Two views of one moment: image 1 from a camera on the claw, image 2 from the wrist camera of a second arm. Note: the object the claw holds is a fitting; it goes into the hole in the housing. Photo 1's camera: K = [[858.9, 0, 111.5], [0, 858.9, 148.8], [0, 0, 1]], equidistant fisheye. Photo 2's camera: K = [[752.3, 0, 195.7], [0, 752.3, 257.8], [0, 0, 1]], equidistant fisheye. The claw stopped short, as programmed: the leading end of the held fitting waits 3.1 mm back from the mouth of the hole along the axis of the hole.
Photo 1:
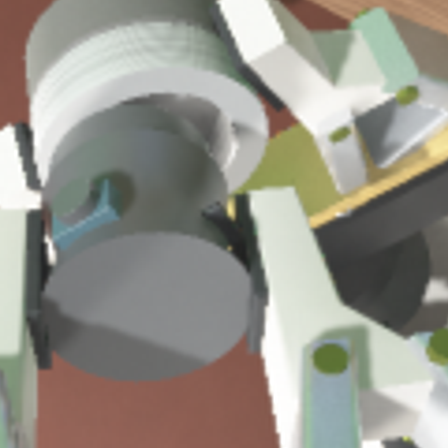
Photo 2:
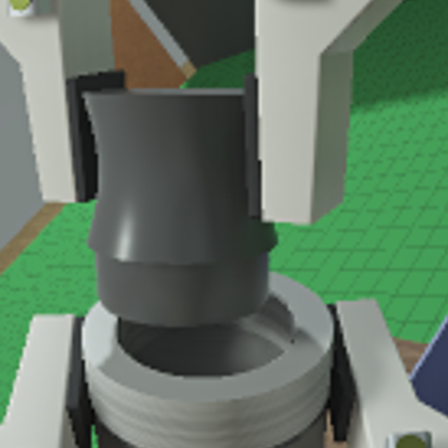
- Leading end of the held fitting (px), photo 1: (130, 169)
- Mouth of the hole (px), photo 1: (154, 154)
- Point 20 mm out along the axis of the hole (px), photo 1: (176, 248)
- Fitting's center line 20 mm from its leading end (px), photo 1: (140, 250)
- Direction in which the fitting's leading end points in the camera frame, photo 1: [-0.05, -0.59, 0.81]
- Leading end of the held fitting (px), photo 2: (183, 298)
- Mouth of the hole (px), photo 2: (207, 323)
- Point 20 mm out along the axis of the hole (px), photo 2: (202, 208)
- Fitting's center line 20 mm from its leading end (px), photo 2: (182, 175)
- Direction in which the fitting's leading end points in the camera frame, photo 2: [0.00, 0.97, 0.25]
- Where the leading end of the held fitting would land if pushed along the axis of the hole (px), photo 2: (183, 315)
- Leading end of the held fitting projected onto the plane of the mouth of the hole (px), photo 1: (127, 156)
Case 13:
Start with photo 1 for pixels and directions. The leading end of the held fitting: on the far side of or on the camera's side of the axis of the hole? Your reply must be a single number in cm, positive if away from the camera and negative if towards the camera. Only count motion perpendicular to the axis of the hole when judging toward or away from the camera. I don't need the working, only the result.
-0.10
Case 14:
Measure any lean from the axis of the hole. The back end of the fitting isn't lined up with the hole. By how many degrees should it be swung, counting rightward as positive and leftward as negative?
+3°
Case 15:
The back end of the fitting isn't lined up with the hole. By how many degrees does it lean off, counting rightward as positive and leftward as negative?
-3°
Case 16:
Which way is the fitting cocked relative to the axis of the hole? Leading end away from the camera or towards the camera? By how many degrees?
13 degrees away
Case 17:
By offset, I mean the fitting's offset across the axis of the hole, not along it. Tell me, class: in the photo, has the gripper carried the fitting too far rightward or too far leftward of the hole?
It has carried it too far leftward.
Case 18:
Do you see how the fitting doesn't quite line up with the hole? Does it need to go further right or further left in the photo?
It needs to go further right.
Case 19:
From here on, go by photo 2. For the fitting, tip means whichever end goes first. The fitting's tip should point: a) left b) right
b
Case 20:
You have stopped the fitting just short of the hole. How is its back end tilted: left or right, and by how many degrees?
Right, 3°
